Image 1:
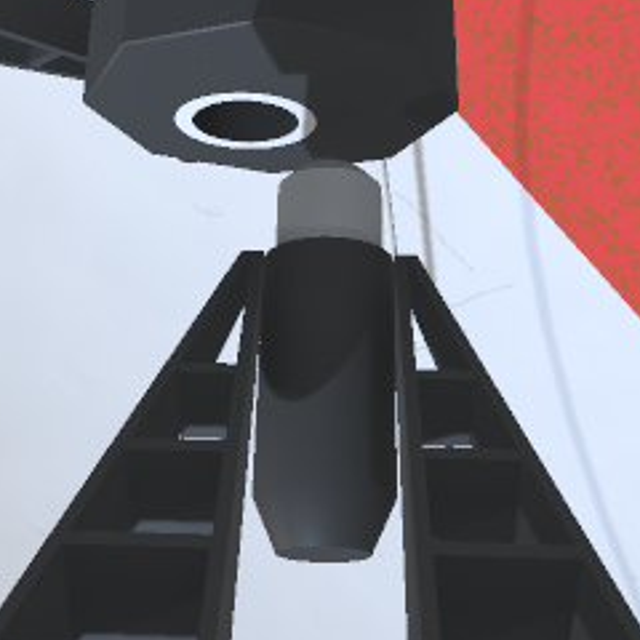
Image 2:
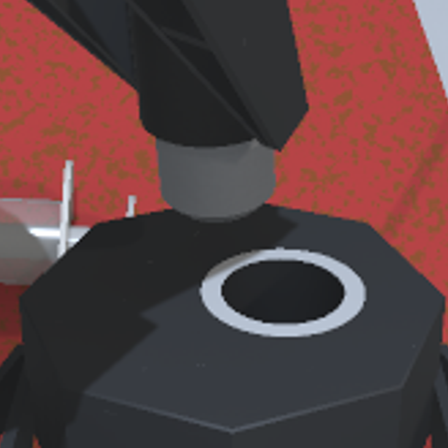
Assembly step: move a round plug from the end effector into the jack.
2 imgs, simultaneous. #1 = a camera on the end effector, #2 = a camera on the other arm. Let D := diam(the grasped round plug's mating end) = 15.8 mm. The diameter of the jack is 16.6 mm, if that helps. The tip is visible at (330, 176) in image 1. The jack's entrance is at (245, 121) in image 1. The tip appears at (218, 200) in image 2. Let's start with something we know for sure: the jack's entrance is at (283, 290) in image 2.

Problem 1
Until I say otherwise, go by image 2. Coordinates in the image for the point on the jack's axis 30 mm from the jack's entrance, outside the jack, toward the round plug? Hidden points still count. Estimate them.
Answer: (287, 83)

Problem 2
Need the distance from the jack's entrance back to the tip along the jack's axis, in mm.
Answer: 8.4

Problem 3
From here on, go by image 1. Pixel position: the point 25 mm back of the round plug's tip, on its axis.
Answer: (327, 335)

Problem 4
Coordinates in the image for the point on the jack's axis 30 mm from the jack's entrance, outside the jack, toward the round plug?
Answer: (238, 313)

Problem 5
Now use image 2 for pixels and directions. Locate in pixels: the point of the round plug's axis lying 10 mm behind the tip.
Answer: (214, 137)

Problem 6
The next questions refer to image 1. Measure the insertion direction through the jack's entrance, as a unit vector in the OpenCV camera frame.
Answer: [0.01, -0.89, 0.45]

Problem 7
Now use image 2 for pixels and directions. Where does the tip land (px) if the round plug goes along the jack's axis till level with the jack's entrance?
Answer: (219, 252)

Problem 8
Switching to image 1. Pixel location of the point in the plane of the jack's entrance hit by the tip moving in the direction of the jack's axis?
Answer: (330, 126)

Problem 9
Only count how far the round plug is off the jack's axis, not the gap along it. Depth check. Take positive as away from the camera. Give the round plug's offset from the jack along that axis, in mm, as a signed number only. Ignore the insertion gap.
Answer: +1.0

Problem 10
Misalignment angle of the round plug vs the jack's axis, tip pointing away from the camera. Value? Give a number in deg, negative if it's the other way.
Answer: 5.2

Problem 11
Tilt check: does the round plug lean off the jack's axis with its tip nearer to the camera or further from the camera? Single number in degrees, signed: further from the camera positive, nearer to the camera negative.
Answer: 5.2

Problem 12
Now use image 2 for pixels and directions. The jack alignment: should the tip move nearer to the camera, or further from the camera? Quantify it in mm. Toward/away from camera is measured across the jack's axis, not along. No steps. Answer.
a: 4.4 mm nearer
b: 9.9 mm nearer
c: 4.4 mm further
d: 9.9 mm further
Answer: b

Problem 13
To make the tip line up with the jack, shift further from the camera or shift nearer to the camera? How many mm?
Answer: 9.9 mm nearer

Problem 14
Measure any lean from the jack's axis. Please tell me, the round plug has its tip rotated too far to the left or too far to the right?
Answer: Too far to the right.

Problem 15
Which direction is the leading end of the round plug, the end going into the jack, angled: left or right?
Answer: right
